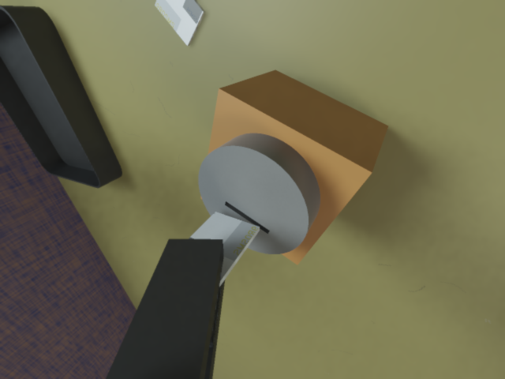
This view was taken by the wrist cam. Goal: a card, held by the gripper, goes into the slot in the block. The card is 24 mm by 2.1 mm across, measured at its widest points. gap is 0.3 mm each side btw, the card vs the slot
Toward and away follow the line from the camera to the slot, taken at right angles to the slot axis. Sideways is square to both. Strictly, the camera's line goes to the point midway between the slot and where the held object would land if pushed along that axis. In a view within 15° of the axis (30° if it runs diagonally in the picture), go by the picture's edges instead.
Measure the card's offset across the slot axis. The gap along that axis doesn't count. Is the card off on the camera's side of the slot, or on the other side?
the other side

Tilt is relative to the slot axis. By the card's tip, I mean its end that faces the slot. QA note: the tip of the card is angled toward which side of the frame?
Left

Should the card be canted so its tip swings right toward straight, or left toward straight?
Right

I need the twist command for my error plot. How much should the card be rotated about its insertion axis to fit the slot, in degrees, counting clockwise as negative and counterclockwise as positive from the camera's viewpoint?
-19.9°

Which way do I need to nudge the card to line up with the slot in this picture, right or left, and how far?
Right, 2.3 mm

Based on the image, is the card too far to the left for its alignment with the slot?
Yes
